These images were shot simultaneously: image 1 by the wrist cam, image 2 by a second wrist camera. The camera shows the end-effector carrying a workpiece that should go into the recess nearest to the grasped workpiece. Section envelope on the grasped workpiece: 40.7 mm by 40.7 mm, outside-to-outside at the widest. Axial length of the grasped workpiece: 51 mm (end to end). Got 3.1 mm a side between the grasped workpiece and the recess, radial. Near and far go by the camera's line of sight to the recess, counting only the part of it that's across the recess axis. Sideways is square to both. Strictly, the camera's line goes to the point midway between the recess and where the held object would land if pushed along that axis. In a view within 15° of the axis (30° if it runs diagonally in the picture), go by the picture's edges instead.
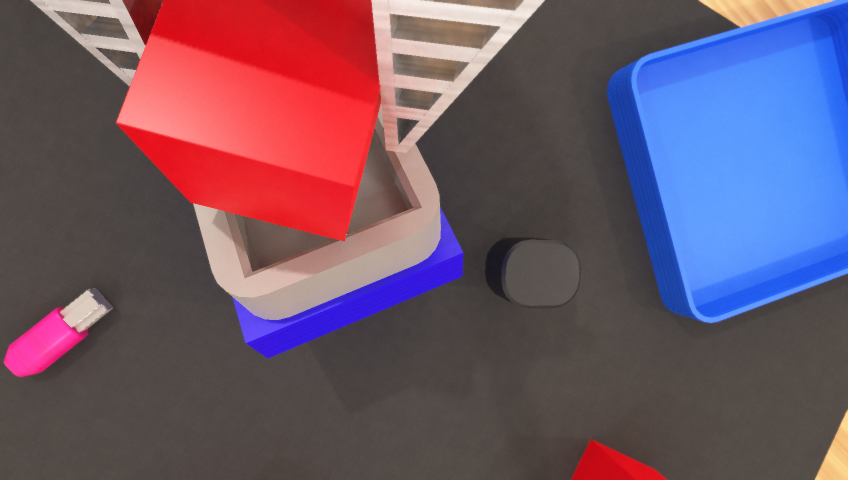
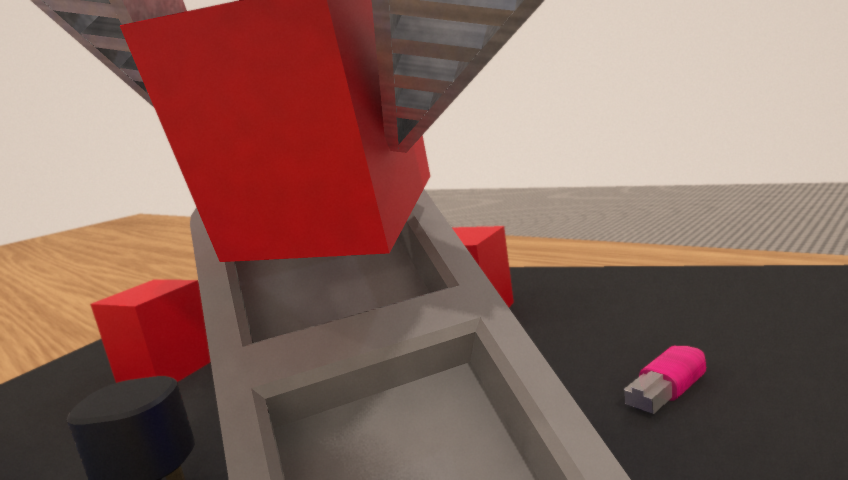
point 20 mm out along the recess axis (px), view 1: (286, 126)
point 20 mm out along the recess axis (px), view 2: (321, 179)
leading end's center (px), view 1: (290, 152)
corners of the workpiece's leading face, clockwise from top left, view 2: (219, 262), (295, 189), (430, 176), (389, 253)
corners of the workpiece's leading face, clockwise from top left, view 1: (237, 65), (380, 106), (344, 241), (190, 202)
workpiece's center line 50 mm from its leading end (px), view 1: (271, 54)
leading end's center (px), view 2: (334, 215)
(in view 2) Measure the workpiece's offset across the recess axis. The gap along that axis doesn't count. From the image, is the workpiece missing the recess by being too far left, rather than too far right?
No
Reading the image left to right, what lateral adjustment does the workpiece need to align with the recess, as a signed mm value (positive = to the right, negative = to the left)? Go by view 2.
-2.2 mm
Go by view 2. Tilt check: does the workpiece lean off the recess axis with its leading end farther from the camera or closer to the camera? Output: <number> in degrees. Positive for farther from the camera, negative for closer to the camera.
-16
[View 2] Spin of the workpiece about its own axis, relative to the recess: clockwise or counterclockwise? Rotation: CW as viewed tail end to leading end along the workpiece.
clockwise
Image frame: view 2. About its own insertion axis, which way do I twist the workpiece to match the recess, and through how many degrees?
Counterclockwise, through 35 degrees.
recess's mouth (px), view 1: (306, 169)
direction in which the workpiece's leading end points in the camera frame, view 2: [0.18, 0.87, 0.46]
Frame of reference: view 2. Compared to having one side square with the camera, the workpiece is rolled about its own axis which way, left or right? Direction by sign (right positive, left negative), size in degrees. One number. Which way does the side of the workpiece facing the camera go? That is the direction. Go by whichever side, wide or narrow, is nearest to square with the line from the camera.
-28
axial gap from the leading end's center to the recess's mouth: 9.1 mm
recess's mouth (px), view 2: (328, 244)
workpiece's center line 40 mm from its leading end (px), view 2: (285, 48)
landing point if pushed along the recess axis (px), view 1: (299, 170)
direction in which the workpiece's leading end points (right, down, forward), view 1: [-0.18, 0.19, 0.96]
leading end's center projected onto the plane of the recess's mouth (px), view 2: (336, 243)
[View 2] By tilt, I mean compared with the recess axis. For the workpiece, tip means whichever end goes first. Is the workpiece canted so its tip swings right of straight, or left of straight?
Right
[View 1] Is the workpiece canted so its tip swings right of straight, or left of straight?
Left
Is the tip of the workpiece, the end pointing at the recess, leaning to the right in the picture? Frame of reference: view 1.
No
